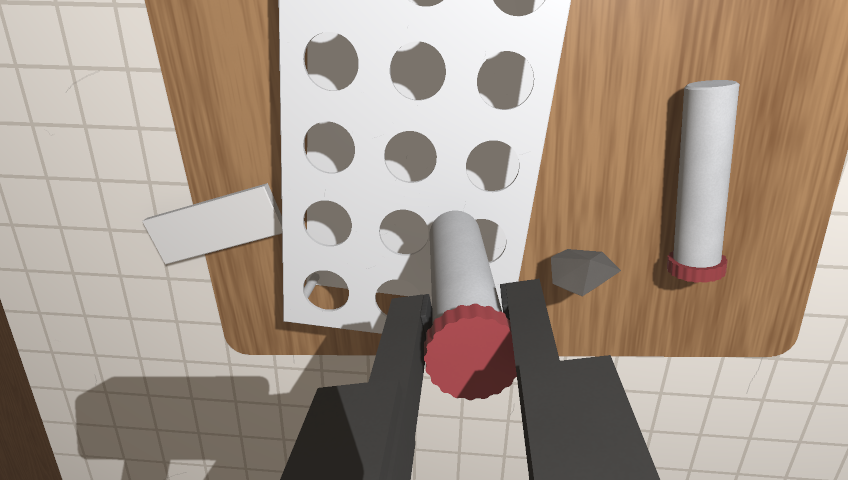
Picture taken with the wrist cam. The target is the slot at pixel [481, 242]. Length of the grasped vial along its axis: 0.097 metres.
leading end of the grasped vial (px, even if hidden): (454, 233)
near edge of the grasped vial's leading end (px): (454, 212)
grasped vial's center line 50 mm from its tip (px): (462, 284)
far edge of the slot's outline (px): (480, 264)
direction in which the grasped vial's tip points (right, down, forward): [-0.01, -0.39, 0.92]
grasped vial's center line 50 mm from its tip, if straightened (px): (450, 285)
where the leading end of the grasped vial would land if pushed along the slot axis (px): (455, 223)
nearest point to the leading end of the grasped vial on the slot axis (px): (481, 253)
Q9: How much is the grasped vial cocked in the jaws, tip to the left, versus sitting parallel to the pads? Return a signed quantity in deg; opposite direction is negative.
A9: 5
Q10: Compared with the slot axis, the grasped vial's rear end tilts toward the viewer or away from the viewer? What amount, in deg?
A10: toward, 1°
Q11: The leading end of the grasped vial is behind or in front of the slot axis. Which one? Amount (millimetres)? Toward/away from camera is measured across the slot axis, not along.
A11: in front, 9.6 mm
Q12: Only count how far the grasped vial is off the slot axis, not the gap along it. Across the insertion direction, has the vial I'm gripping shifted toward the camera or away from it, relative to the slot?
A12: It has shifted toward the camera.
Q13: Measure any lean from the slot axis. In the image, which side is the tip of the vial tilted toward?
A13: Left
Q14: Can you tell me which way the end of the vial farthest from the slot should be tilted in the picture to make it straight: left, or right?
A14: Left
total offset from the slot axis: 15.7 mm
